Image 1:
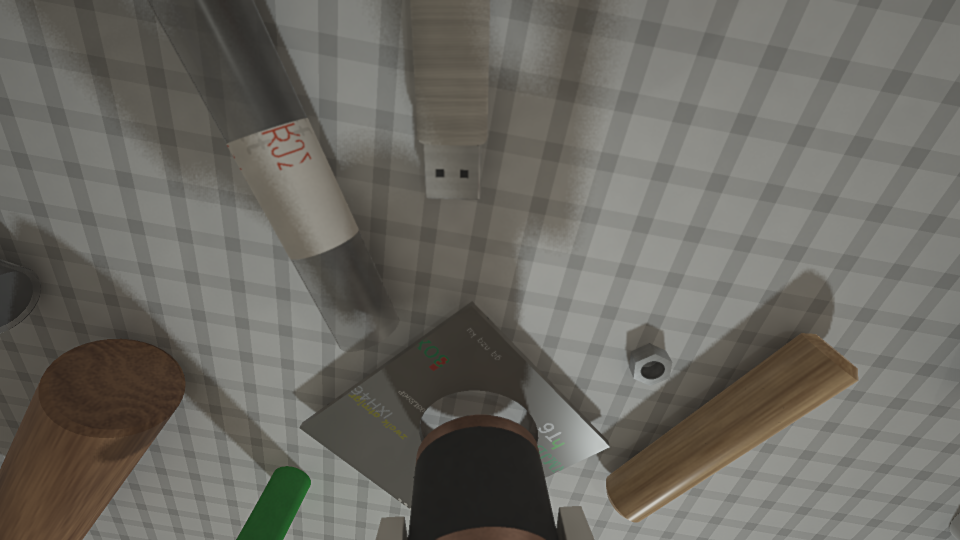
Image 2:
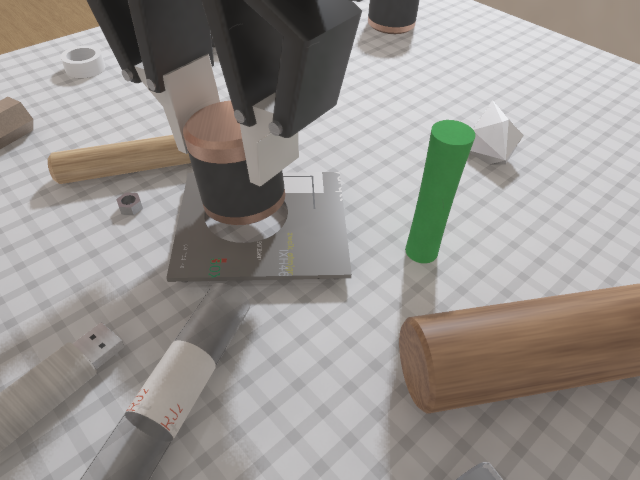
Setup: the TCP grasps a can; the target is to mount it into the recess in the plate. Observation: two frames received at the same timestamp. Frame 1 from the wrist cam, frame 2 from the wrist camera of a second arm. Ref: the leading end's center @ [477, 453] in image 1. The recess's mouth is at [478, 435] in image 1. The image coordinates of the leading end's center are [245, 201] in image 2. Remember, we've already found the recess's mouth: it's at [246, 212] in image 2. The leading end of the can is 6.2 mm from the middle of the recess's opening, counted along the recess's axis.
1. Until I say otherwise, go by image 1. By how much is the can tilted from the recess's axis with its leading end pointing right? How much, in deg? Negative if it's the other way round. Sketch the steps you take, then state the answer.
Leading end at [477, 453]
20 mm back along its center line: [481, 523]
If it were straight, that would be at [472, 522]
The difference has a component of 9.5 px right
At about 4.05 px/mm, that's 9.5 / 4.05 = 2.3 mm
Its back end leans asin(2.3 / 20) = 7° that way, so its leading end points left
Answer: -7
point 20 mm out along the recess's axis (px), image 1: [473, 498]
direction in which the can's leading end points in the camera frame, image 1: [-0.05, -0.45, 0.89]
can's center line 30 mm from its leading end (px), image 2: [232, 141]
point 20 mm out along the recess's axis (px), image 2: [242, 177]
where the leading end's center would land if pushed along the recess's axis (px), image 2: [246, 211]
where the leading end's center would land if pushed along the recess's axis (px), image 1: [479, 436]

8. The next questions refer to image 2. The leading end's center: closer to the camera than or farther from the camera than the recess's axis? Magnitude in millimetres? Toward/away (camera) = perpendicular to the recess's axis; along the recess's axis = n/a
farther, 0.3 mm
